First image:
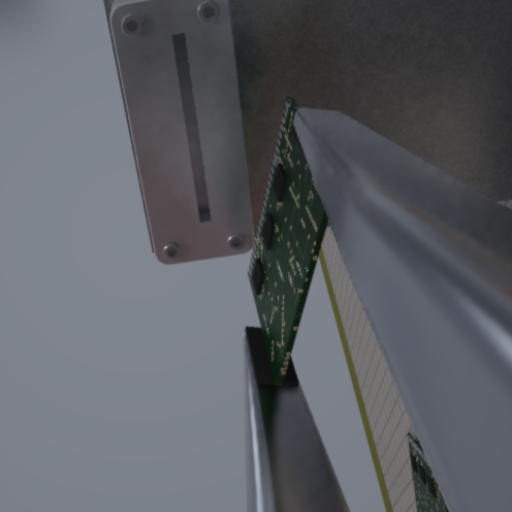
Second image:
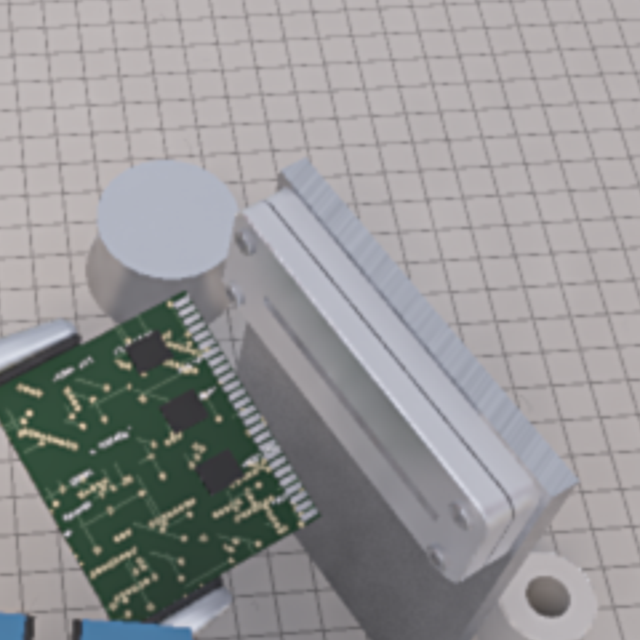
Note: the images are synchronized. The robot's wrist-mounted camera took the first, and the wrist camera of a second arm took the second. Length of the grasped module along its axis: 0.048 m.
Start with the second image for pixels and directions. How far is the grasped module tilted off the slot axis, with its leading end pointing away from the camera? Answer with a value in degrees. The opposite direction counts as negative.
0

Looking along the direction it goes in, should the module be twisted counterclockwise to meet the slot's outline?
Yes.

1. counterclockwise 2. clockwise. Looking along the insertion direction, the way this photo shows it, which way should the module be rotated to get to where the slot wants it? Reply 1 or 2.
1

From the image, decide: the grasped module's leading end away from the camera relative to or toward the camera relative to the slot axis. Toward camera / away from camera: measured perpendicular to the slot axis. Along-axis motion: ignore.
away

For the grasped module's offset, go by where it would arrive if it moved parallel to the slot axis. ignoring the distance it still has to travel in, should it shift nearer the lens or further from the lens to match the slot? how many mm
nearer the lens, 23 mm

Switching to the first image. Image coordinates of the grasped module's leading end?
(268, 191)

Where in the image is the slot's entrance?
(193, 134)

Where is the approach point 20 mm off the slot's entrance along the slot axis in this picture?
(198, 164)

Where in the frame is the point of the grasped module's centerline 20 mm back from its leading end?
(281, 226)

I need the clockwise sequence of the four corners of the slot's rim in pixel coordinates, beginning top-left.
(171, 35), (184, 32), (211, 221), (200, 222)

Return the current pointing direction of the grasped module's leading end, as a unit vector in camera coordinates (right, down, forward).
[0.01, -0.49, 0.87]

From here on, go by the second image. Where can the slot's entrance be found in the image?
(347, 404)

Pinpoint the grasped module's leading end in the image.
(251, 402)

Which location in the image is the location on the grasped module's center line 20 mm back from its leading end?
(169, 447)

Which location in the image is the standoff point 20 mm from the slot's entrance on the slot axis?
(261, 453)

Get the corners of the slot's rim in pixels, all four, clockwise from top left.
(265, 294), (438, 515), (435, 522), (263, 303)

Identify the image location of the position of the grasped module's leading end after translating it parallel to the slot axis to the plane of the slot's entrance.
(284, 384)

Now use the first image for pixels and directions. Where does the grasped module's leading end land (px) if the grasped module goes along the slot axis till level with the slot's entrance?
(264, 178)

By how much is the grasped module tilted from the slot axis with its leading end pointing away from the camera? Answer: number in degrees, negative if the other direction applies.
0
